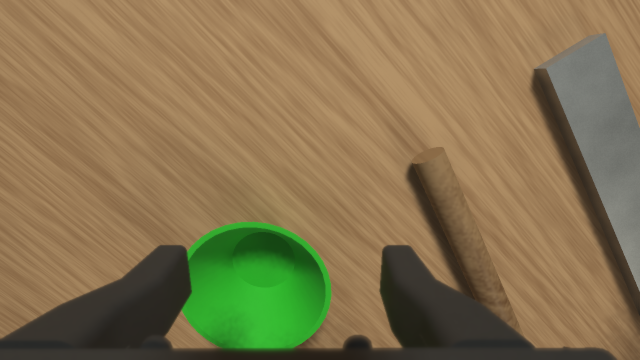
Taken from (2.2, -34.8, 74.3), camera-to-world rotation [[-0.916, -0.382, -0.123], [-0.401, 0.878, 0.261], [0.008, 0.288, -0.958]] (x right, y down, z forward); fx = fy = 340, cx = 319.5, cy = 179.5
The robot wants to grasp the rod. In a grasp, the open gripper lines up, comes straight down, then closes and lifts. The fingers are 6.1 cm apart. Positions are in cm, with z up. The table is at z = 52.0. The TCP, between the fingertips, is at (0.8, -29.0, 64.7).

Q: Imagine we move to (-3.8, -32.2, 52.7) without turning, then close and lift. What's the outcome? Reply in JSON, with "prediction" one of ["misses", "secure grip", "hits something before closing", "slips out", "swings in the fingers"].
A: {"prediction": "hits something before closing"}

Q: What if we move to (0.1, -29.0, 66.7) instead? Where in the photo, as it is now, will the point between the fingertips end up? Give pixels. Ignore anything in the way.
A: (302, 320)

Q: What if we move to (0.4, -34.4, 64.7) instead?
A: (370, 120)

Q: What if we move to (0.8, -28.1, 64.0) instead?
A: (277, 281)

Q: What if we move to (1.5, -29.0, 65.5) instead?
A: (261, 276)
